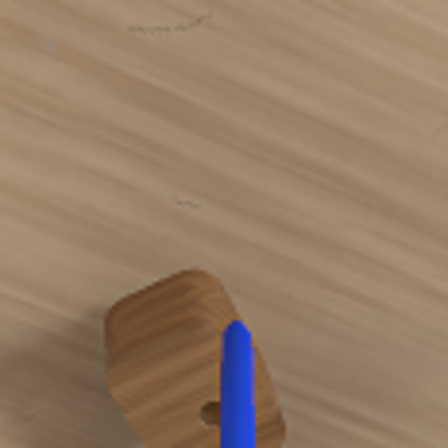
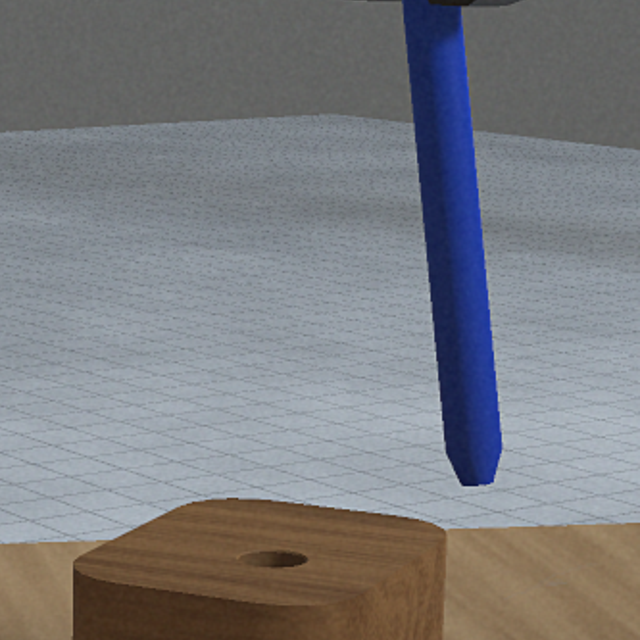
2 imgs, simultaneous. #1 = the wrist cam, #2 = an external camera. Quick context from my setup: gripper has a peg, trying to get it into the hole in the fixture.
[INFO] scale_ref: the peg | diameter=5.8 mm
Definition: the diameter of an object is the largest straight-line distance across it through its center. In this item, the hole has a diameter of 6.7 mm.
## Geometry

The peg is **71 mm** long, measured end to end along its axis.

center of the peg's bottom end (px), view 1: [236, 327]
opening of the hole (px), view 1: [214, 414]
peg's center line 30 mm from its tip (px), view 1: [237, 431]
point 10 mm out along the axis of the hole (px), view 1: [221, 446]
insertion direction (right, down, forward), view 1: [0.01, -0.39, 0.92]
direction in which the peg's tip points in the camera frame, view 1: [0.16, -0.43, 0.89]
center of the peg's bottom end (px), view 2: [477, 483]
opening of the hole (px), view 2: [272, 558]
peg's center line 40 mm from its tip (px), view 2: [439, 94]
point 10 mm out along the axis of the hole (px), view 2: [275, 459]
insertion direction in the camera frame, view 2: [0.00, 0.98, 0.20]
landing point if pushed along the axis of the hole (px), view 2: [475, 529]
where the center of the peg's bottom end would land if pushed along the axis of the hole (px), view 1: [232, 313]

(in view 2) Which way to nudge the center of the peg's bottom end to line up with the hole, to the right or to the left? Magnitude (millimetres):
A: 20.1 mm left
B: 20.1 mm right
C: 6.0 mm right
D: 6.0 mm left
A

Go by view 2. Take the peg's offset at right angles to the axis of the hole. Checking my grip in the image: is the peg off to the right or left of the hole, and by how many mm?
Right, 20.1 mm

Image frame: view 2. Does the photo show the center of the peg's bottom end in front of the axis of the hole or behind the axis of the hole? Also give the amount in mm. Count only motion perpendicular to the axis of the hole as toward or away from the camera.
behind, 15.2 mm

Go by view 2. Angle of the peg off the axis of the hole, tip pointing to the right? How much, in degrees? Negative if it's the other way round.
8

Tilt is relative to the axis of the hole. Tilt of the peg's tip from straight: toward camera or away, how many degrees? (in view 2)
Toward, 5°
